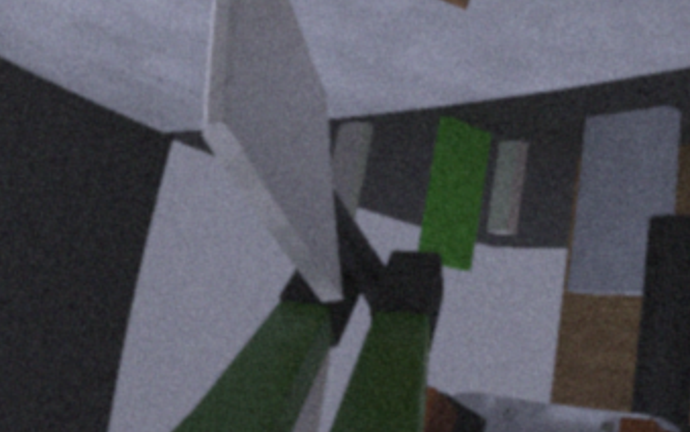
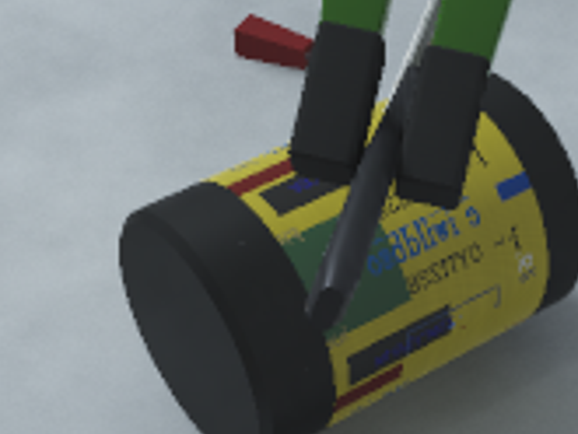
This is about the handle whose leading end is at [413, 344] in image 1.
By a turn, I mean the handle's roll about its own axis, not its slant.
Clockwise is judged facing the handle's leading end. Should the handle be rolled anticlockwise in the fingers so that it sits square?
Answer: yes
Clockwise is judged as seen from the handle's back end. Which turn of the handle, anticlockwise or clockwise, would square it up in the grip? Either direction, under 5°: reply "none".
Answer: clockwise
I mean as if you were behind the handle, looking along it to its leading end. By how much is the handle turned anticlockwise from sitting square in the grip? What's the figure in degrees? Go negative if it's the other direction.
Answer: +12.7
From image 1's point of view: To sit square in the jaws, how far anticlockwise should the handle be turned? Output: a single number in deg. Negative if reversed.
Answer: -12.7
